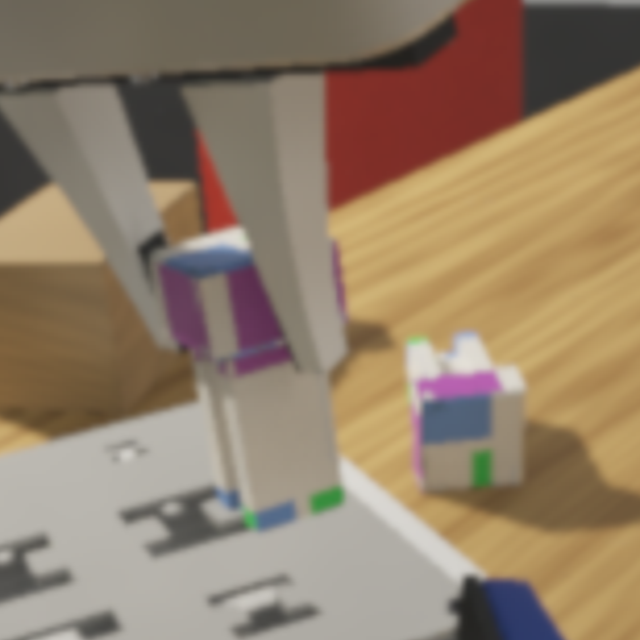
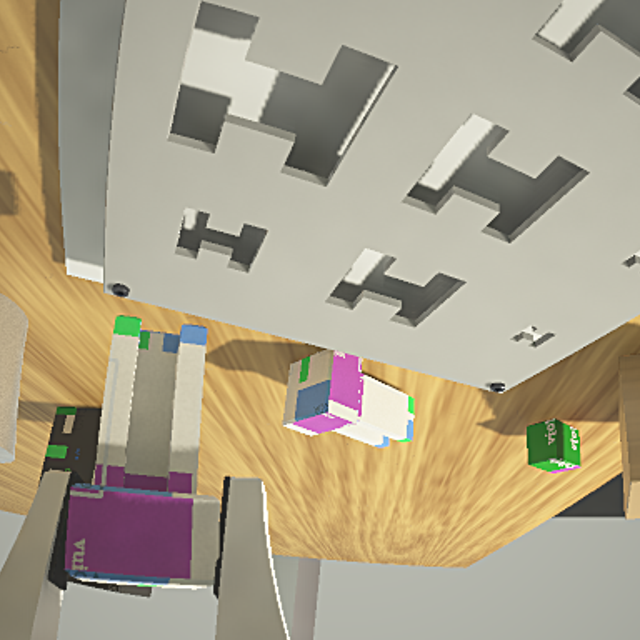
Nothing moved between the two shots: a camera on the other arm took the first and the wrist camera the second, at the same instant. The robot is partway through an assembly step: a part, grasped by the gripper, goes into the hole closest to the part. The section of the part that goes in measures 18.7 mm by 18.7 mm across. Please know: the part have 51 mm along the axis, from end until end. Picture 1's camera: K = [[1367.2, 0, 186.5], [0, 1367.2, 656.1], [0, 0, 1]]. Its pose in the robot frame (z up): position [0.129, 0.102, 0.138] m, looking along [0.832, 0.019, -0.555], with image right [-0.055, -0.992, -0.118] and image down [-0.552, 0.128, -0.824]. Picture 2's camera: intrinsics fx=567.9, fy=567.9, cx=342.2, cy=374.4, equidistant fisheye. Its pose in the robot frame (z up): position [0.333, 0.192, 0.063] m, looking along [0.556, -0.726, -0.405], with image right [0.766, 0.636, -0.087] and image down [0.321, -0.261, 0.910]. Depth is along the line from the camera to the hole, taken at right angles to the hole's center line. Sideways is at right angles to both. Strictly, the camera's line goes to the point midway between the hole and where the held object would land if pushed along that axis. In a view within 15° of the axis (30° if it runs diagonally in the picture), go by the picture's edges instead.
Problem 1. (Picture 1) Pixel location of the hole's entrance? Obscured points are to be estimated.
[262, 605]

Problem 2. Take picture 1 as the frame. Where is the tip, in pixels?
[282, 506]

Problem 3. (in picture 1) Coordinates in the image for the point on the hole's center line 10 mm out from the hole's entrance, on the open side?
[258, 564]

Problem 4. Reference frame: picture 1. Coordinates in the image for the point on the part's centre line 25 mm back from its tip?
[261, 383]

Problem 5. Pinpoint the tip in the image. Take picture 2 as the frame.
[158, 338]

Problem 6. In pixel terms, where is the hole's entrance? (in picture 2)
[218, 242]

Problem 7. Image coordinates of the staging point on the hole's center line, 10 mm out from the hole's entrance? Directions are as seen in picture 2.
[210, 277]

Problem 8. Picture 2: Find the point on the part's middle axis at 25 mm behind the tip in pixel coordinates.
[147, 452]

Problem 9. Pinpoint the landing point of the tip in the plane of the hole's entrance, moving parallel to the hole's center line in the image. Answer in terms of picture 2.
[185, 241]

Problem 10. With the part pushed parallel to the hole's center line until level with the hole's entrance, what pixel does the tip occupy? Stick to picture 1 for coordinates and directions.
[292, 618]

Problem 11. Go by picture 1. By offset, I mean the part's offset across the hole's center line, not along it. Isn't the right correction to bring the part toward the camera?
No

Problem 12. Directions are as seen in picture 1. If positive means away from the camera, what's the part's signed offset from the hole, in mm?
-6 mm

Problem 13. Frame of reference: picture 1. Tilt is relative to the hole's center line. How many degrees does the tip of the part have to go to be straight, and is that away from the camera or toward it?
5.3°, away from the camera

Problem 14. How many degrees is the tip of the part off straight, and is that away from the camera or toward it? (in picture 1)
5.3°, toward the camera

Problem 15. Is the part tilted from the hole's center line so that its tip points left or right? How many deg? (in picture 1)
3.9 degrees right

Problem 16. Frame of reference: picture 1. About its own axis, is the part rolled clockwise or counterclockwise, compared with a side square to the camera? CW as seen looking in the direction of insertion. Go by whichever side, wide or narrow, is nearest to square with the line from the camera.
Counterclockwise

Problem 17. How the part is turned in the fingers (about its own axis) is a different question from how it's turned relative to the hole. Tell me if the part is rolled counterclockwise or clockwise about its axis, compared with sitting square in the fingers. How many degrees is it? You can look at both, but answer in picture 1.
20.4 degrees clockwise
